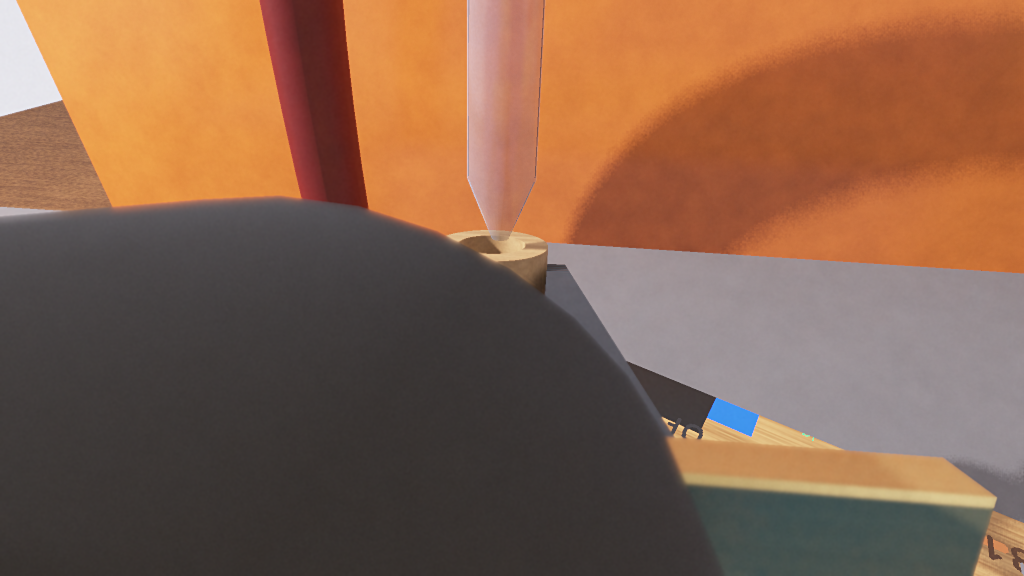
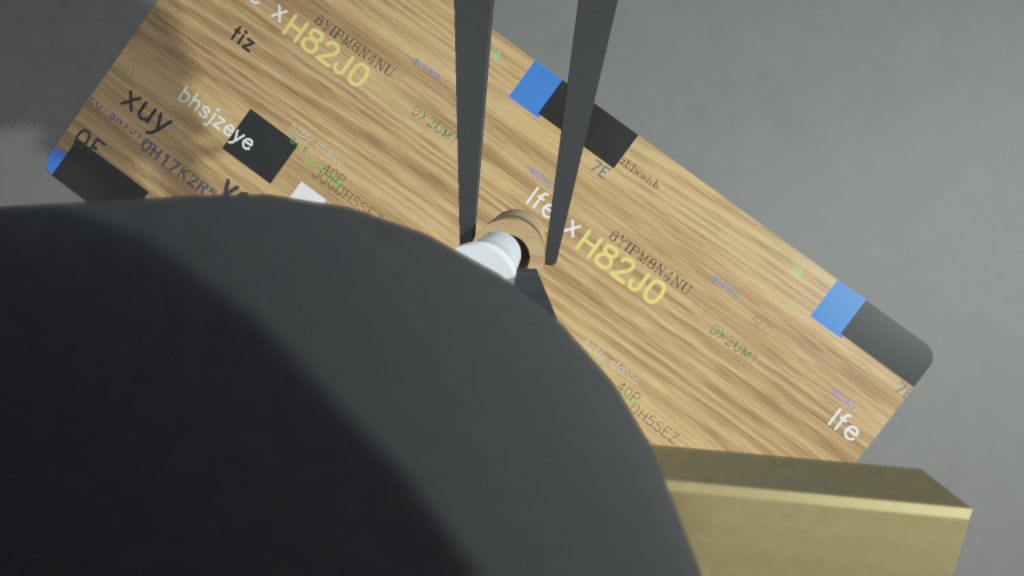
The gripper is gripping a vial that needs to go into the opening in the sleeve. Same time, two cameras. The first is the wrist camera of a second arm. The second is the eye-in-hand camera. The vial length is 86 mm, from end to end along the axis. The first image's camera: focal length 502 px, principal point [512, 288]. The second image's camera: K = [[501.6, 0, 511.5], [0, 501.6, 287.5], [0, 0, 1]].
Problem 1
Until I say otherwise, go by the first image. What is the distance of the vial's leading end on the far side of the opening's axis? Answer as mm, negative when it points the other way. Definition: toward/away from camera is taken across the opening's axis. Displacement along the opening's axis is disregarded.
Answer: -3.8
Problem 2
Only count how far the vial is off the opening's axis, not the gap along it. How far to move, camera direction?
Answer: 3.8 mm away from the camera.
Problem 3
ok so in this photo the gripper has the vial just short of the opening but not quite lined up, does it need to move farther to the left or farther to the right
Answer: farther to the left
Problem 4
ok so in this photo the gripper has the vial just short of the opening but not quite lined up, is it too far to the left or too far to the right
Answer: too far to the right
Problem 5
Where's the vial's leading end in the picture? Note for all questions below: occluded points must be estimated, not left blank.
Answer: [500, 238]
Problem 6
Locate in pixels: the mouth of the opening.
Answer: [491, 244]
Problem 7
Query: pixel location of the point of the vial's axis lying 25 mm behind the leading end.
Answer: [502, 152]
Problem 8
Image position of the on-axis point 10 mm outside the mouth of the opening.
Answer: [492, 211]
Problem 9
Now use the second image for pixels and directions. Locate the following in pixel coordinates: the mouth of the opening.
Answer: [507, 257]
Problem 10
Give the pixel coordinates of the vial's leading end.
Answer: [501, 249]
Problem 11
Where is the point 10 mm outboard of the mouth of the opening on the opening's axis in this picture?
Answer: [505, 260]
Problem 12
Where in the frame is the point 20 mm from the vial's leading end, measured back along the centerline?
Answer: [496, 255]
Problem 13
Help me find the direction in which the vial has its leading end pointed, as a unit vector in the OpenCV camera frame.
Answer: [0.07, -0.20, 0.98]
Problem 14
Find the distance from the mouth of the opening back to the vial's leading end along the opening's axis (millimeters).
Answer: 2.9
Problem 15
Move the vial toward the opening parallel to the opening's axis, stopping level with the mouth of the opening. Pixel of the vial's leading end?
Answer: [501, 248]
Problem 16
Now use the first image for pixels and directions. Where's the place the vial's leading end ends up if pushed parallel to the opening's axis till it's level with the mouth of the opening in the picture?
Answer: [499, 247]
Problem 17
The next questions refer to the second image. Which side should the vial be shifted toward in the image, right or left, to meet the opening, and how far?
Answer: Right, 2.5 mm
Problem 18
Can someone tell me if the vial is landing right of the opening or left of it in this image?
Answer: It's landing left of it.
